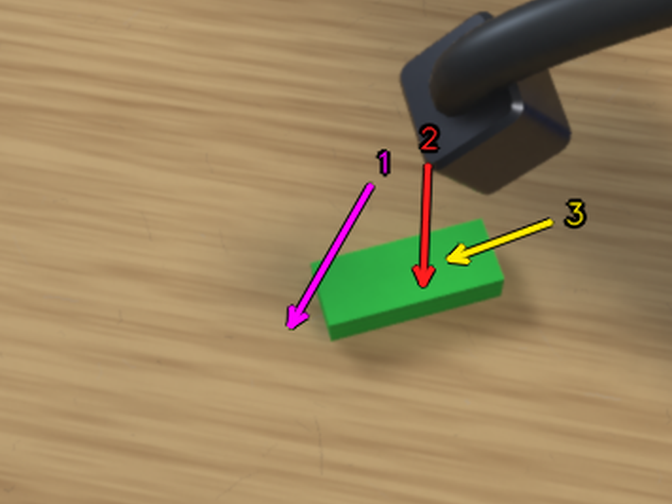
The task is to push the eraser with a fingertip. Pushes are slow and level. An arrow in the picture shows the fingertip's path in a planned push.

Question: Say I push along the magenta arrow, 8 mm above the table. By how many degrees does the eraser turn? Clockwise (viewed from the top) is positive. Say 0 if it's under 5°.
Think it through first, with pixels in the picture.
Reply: The push goes from [370, 186] to [291, 325].
In the picture, it goes mostly down.
The center of mass is at [406, 279].
The push's line passes left of the center of mass.
Pushing down, left of the center of mass, turns it counterclockwise.
Answer: -34
